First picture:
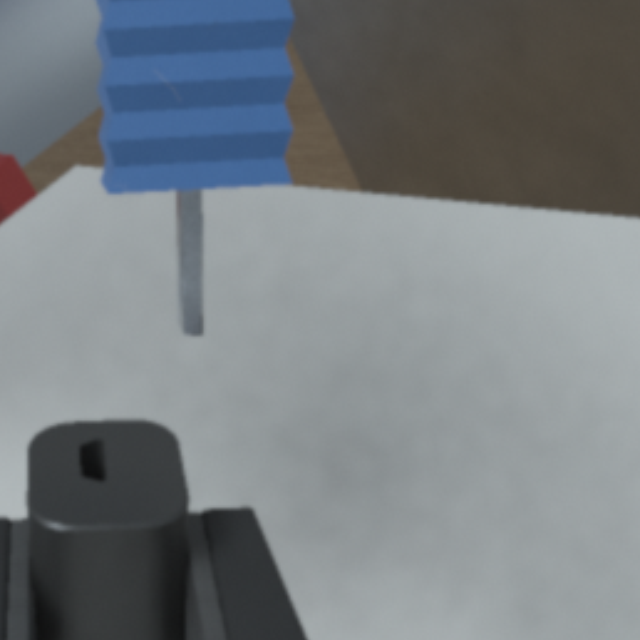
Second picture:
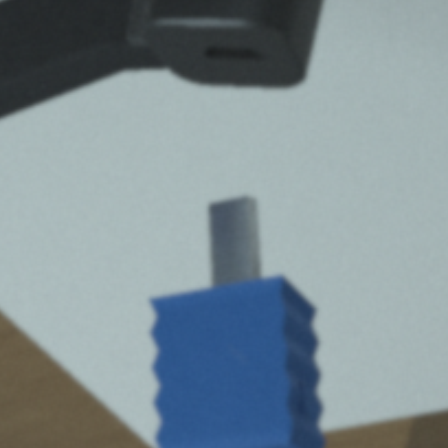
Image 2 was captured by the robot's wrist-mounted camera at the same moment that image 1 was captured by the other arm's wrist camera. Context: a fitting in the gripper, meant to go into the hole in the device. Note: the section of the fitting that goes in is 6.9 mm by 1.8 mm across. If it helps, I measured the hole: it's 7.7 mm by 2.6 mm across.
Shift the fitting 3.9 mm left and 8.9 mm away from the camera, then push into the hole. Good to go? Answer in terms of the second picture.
No. That move goes the wrong way. Swing the fitting's rear end 15.3 deg left and 7.4 deg away from the camera, pivoting on its tip. Shift the fitting 3.9 mm left and 8.9 mm toward the camera. Then guide it straight in.
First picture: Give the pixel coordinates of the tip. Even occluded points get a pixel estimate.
[190, 329]
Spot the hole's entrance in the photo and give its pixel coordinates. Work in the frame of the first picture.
[92, 460]
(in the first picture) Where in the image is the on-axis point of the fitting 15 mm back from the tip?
[188, 167]
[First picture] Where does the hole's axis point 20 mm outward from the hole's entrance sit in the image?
[86, 282]
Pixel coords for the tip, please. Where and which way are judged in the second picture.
[229, 201]
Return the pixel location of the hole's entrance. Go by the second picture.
[232, 53]
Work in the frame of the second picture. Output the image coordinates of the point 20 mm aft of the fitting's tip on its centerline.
[238, 353]
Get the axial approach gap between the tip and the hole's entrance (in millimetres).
14.7
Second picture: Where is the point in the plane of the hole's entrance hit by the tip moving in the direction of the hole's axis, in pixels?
[255, 90]
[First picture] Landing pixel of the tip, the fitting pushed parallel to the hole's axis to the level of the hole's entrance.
[186, 457]
